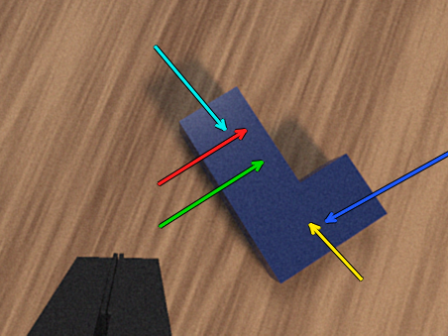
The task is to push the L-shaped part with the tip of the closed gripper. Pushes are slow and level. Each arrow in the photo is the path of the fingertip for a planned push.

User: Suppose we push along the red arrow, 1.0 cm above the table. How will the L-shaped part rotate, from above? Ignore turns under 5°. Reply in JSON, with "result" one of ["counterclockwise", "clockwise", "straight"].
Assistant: {"result": "clockwise"}
